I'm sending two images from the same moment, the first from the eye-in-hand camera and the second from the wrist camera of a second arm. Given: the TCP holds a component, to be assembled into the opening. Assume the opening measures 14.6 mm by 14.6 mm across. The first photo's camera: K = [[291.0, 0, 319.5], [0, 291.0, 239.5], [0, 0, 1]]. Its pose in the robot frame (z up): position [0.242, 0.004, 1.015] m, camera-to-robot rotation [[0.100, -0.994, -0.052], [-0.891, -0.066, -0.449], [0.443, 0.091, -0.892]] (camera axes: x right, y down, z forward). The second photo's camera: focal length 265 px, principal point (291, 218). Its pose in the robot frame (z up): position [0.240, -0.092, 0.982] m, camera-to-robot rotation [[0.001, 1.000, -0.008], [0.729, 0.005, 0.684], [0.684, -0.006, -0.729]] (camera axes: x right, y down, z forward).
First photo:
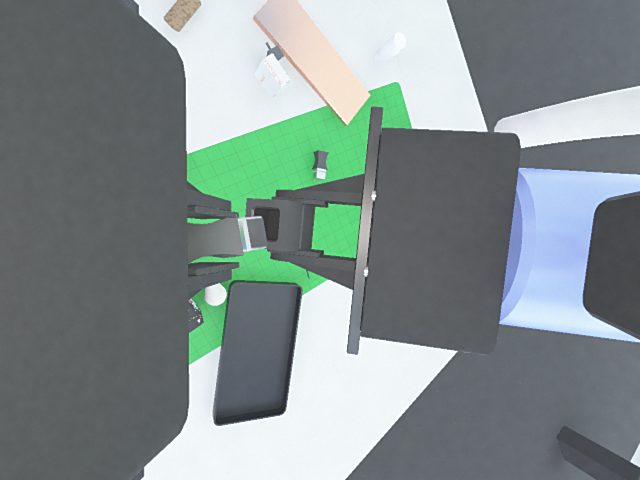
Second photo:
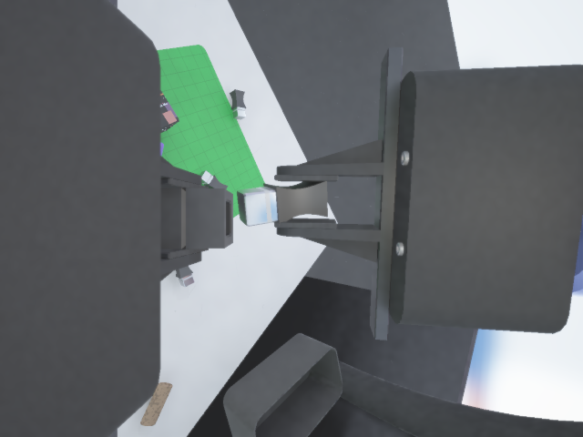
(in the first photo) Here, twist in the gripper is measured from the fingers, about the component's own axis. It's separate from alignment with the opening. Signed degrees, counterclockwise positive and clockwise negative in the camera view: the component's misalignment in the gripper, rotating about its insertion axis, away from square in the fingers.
6°
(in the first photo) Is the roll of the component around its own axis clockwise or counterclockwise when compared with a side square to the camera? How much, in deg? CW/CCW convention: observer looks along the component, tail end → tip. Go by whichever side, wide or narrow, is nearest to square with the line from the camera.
Counterclockwise, 3 degrees
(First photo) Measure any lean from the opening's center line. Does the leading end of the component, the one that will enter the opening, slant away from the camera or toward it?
toward
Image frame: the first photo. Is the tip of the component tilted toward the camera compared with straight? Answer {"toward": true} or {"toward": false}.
{"toward": true}
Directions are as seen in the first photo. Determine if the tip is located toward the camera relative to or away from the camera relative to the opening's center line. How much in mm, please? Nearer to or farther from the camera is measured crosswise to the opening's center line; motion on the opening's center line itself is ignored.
Away, 0.2 mm
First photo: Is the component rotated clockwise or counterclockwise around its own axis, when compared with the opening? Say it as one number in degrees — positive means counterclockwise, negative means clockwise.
14
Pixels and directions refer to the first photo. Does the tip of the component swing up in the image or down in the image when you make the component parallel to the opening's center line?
Down
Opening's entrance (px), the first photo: (264, 223)
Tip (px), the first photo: (256, 233)
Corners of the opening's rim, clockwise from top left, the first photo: (253, 207), (278, 209), (276, 240), (250, 237)
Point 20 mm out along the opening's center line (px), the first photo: (235, 221)
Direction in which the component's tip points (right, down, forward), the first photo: [0.69, -0.13, 0.72]
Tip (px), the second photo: (241, 207)
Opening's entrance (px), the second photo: (229, 218)
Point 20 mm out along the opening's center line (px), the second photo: (275, 218)
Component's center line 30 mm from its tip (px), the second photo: (303, 198)
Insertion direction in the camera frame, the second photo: [-1.00, 0.00, -0.07]
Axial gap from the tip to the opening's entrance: 5.4 mm
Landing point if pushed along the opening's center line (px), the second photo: (229, 207)
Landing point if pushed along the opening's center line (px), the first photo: (263, 233)
